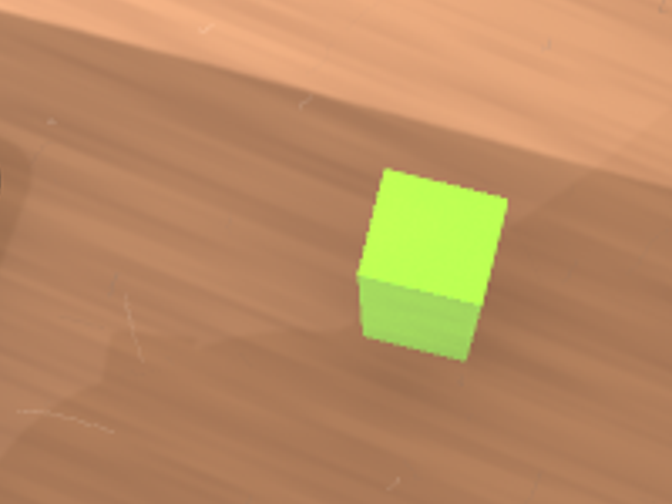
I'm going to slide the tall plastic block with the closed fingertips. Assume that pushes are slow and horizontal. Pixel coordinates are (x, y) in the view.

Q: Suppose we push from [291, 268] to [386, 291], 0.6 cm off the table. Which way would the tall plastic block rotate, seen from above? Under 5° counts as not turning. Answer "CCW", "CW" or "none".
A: none
